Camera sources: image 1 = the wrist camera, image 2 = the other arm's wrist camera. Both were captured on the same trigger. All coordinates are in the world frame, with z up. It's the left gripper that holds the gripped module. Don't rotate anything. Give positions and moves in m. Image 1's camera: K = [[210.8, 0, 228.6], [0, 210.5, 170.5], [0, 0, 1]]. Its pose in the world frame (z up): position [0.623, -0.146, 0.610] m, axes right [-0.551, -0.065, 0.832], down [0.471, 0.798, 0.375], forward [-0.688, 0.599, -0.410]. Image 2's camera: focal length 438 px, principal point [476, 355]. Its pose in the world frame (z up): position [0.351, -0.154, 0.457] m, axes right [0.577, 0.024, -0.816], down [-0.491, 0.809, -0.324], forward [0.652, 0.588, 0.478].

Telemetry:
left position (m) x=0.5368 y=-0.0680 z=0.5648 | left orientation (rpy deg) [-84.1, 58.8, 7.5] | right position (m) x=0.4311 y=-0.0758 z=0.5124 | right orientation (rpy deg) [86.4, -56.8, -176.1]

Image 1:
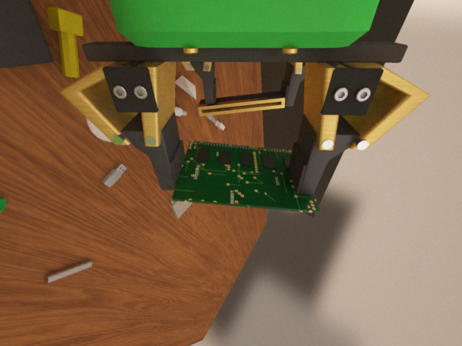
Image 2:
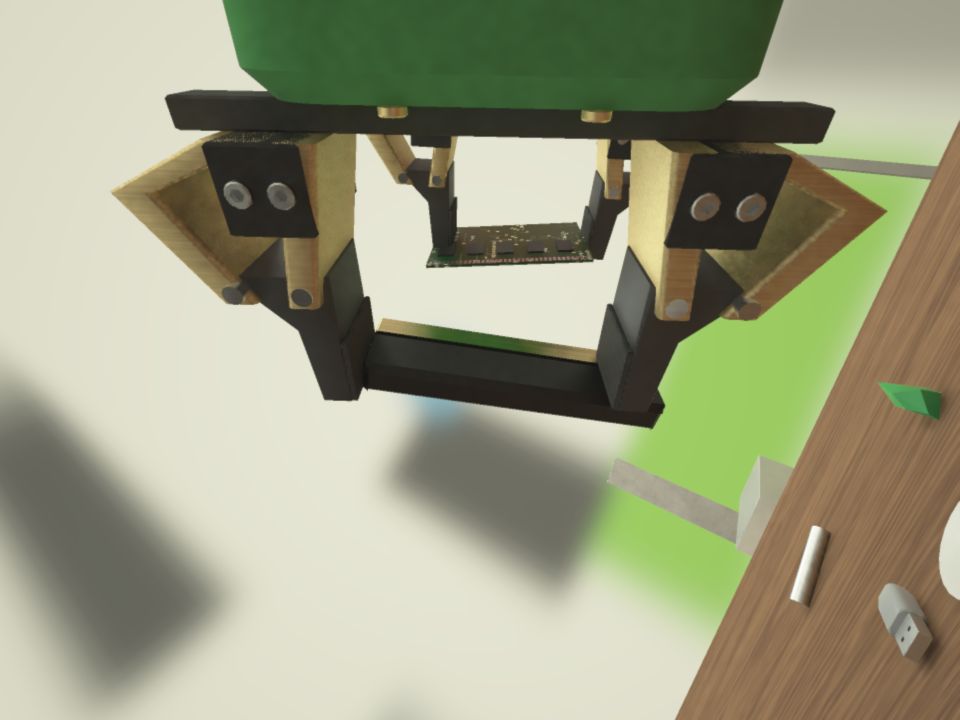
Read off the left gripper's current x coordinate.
0.5368

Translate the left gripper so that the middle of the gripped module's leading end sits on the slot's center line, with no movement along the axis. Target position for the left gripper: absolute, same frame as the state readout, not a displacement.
x=0.5365 y=-0.0704 z=0.5653
